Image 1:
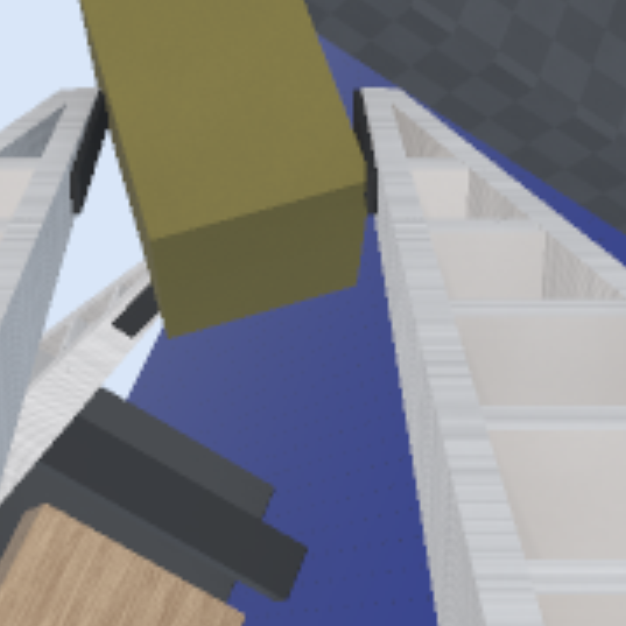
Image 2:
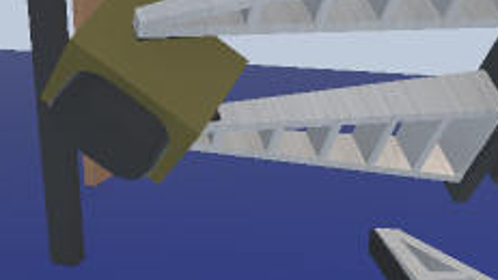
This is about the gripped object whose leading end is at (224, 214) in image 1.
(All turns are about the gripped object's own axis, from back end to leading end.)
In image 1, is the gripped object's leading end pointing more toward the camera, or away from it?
Away
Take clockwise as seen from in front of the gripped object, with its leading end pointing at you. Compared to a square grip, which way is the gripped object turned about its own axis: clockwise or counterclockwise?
Clockwise
